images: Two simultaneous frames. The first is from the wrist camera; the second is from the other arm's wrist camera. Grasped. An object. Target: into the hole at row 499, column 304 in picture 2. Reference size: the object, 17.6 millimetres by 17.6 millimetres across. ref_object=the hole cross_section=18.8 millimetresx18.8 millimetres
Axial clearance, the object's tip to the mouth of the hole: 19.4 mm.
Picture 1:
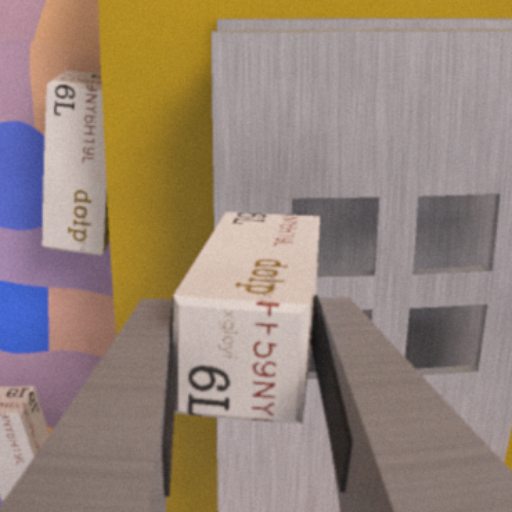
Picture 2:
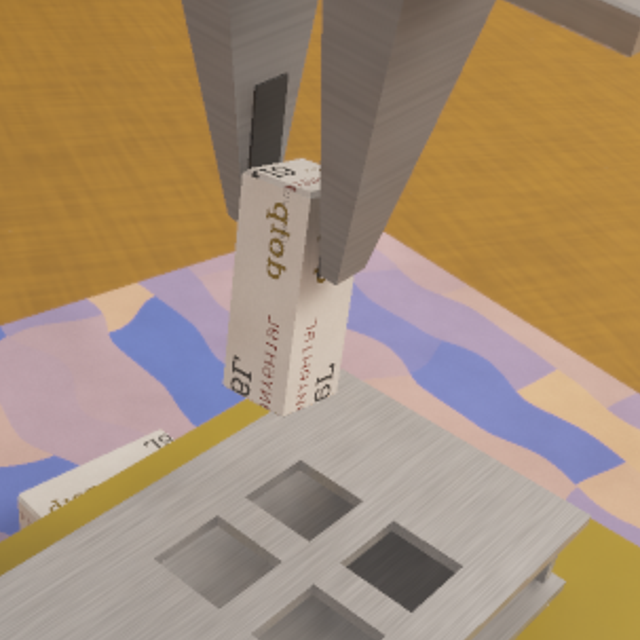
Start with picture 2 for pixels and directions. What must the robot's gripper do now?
Swing the object's tail end 9 degrees toward the camera, pivoting on its tip. Shift the object 9 mm right and 12 mm toward the camera. Then slide it straight in.
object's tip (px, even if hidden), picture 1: (271, 257)
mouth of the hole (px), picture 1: (334, 238)
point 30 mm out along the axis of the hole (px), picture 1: (349, 302)
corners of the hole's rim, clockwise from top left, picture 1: (292, 198), (379, 197), (375, 276), (290, 277)
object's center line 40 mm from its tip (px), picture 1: (246, 339)
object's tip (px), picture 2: (279, 392)
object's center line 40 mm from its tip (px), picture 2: (301, 217)
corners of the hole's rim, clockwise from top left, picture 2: (244, 497), (300, 459), (363, 501), (309, 541)
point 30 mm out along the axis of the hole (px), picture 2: (321, 391)
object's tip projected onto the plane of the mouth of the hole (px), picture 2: (271, 459)
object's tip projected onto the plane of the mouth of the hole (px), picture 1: (270, 220)

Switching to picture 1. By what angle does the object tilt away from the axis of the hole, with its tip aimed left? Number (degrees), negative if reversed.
-5

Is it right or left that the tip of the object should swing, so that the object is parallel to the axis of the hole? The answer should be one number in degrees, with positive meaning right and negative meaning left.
-5
